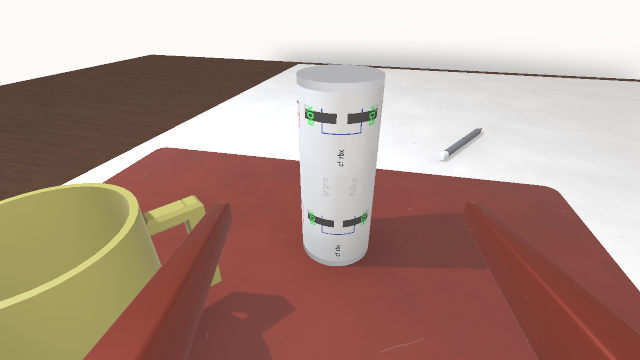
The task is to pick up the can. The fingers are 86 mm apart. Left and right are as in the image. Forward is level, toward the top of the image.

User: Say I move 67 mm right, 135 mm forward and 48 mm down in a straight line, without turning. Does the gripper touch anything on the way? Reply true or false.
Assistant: true
